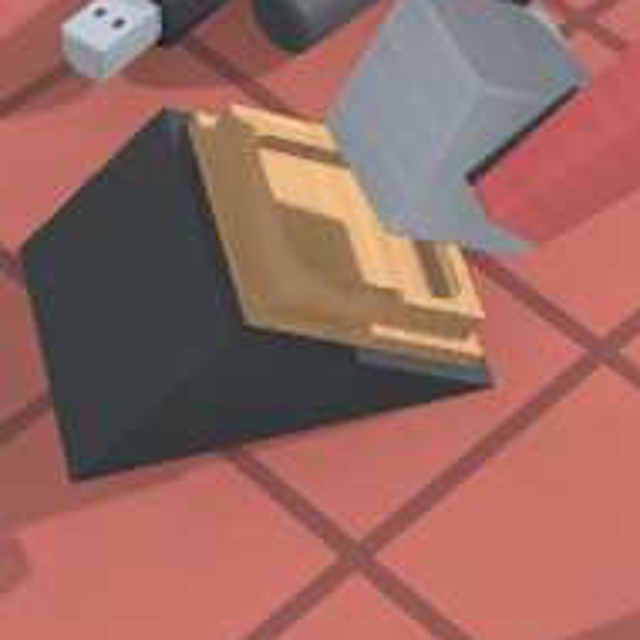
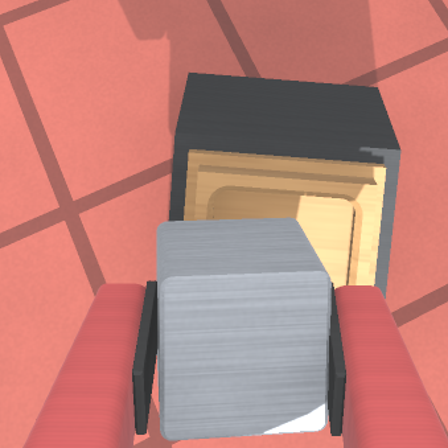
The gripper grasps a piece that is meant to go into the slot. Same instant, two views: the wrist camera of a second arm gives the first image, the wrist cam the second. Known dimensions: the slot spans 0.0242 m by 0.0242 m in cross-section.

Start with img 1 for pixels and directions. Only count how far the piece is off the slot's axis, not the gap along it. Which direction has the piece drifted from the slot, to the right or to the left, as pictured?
It has drifted to the right.

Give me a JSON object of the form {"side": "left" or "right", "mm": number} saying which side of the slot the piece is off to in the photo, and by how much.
{"side": "right", "mm": 5}

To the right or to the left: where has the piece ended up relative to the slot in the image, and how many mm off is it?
To the right, 5 mm

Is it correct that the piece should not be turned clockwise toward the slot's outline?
No

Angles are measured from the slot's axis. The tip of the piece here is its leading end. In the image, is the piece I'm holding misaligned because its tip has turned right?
Yes

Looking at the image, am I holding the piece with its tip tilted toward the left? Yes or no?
No

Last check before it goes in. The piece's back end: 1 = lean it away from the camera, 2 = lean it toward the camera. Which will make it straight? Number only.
2

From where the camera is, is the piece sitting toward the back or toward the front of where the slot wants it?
front

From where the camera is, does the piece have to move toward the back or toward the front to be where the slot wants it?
back
